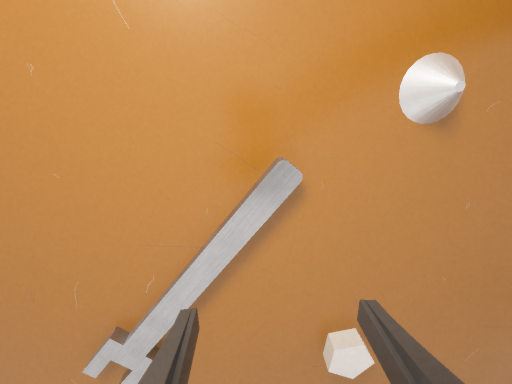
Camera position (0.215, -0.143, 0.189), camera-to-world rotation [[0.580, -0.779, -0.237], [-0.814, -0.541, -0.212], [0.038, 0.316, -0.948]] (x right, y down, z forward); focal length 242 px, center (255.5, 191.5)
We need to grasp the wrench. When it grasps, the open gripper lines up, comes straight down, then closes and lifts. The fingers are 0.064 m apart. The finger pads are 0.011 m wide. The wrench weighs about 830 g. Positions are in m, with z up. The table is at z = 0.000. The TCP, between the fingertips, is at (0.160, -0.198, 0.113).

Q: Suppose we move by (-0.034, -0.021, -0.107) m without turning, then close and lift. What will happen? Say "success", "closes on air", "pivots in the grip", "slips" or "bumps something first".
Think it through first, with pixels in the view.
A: Open fingertips: (221, 253) and (295, 250)
Their height above the table: 0.006 m
Way in: a finger hits the wrench at (220, 254).
Answer: bumps something first

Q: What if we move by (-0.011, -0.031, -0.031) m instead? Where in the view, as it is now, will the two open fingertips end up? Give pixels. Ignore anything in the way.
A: (246, 309) and (360, 304)

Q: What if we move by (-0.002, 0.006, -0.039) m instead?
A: (200, 257) and (317, 252)

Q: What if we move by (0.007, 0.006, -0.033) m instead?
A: (208, 251) and (331, 246)

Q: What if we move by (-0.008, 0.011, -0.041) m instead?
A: (187, 259) and (301, 254)
